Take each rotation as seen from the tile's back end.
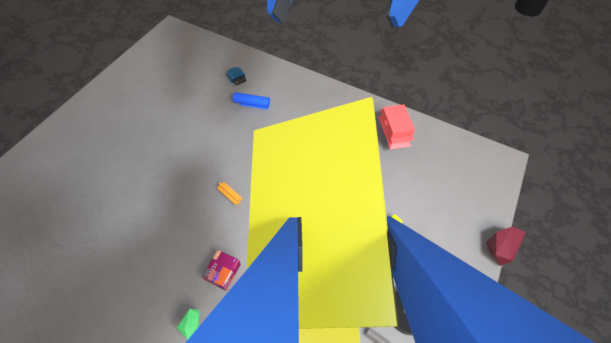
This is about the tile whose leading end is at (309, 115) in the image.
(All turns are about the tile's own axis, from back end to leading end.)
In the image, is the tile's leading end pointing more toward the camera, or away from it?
Away

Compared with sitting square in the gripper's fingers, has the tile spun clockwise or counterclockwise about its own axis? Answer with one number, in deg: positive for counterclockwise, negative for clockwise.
27

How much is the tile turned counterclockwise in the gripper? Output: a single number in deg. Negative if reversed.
27
